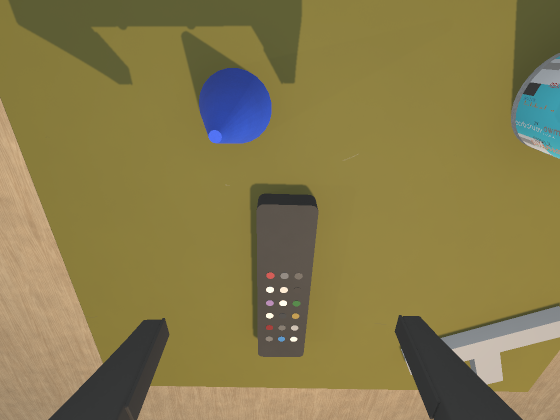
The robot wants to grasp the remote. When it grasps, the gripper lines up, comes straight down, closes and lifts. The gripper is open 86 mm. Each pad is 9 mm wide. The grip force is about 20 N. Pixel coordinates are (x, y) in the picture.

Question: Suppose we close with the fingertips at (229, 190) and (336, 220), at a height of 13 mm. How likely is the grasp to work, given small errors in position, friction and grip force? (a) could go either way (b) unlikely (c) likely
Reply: a
